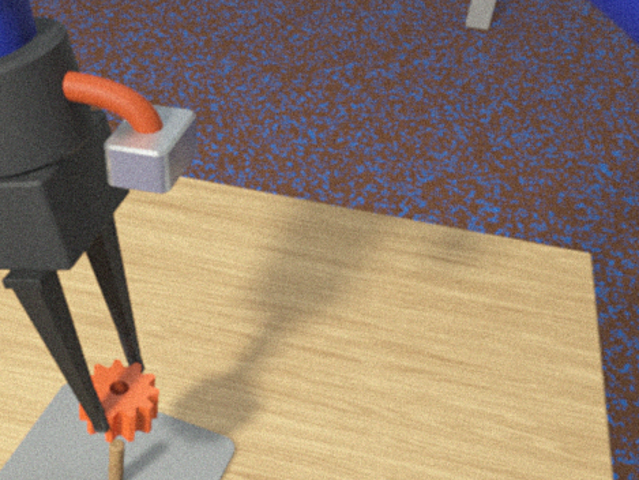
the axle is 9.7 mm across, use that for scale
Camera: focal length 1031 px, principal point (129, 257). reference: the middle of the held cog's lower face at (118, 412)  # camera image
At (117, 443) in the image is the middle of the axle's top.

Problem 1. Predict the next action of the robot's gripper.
It's lined up and straight, so guide it straight on.
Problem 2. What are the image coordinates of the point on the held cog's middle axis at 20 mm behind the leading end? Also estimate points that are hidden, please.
(119, 389)
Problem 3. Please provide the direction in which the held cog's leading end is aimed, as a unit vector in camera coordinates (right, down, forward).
[-0.03, 0.78, 0.63]
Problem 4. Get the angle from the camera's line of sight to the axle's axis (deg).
40.9°
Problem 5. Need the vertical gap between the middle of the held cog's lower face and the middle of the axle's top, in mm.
27.8 mm
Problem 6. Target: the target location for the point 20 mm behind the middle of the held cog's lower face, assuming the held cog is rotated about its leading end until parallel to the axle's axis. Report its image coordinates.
(119, 389)
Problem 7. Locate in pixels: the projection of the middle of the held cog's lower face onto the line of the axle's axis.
(118, 413)
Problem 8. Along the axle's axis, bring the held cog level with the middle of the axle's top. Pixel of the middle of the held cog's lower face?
(117, 443)
